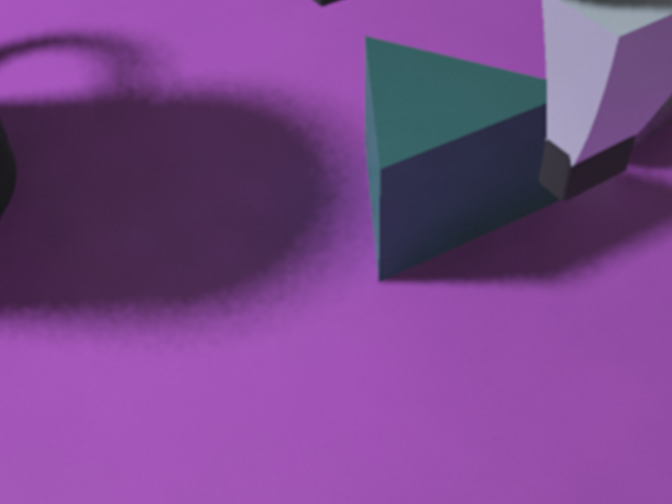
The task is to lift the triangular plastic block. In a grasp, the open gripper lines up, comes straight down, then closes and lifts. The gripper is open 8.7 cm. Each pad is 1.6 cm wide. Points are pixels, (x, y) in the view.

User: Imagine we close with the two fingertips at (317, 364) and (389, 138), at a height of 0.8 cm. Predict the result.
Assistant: A finger hits the triangular plastic block on the way in.
